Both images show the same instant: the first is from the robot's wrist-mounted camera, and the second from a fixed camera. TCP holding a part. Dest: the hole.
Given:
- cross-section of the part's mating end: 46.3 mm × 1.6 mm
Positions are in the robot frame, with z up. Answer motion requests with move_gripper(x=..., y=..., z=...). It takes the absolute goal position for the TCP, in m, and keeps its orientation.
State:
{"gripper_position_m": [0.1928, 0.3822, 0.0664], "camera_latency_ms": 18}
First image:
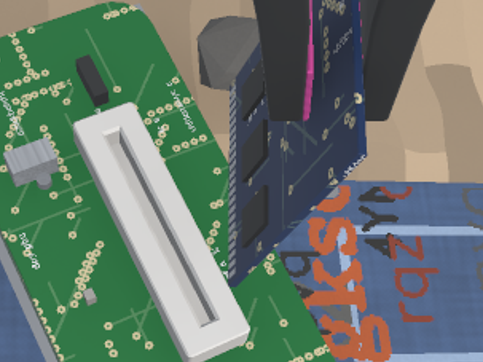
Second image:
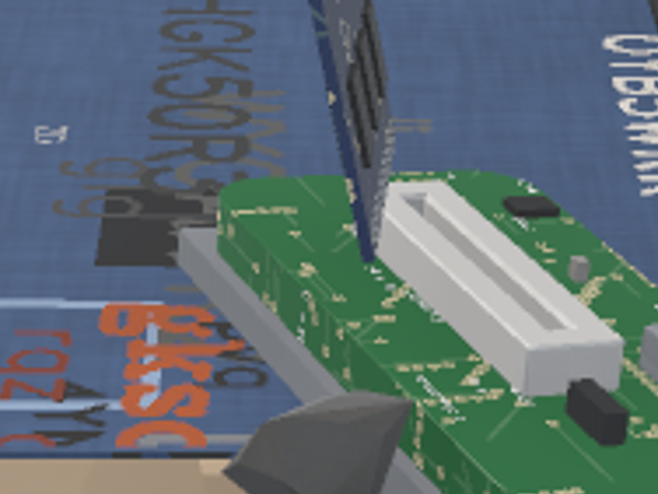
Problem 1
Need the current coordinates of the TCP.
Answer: [0.1928, 0.3822, 0.0664]

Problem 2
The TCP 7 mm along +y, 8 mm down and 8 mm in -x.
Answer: move_gripper(x=0.1848, y=0.3892, z=0.0584)
